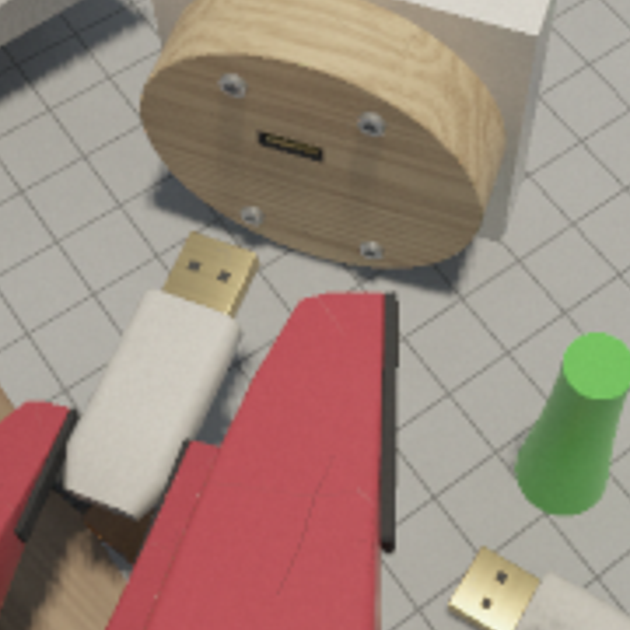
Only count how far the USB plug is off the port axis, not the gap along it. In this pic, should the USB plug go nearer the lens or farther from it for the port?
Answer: Farther
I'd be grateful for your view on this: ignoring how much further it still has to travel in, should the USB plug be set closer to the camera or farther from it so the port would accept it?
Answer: farther
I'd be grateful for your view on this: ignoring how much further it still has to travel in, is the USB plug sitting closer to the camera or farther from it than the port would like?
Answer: closer
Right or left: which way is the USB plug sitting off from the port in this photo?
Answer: left
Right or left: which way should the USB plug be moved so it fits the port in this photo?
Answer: right
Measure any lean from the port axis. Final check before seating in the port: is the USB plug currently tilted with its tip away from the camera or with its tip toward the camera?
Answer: It is tilted with its tip 6° toward the camera.
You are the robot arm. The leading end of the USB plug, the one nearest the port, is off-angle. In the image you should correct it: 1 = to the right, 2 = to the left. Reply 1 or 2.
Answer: 2
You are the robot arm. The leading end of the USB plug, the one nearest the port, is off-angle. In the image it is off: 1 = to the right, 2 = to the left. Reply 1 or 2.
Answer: 1
